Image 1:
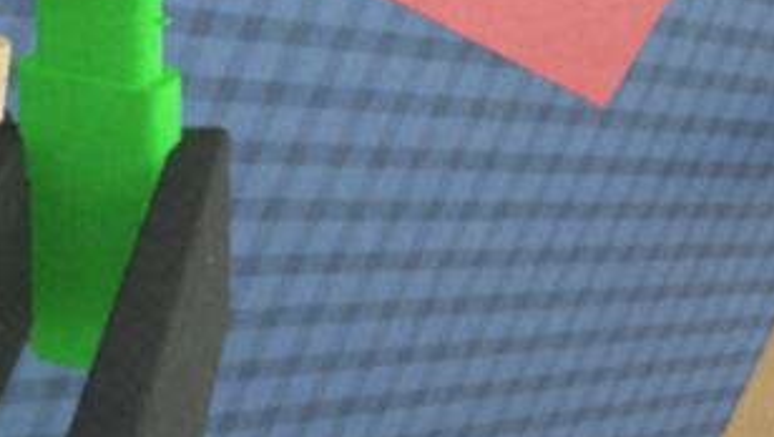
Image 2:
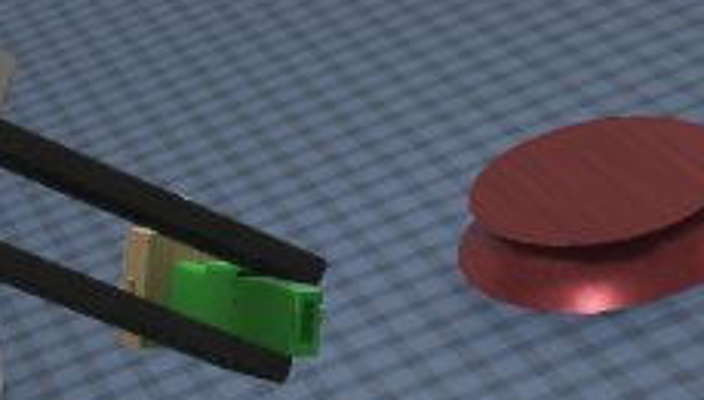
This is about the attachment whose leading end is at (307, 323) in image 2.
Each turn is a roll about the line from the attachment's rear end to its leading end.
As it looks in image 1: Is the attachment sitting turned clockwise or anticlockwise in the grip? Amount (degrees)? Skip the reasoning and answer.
clockwise, 18°

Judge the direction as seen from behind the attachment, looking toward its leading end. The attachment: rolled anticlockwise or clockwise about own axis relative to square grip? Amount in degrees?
clockwise, 18°

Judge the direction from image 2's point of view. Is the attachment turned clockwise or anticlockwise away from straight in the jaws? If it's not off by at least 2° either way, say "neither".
anticlockwise

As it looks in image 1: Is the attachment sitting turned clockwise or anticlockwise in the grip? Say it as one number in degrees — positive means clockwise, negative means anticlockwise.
+18

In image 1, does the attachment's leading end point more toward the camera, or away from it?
away
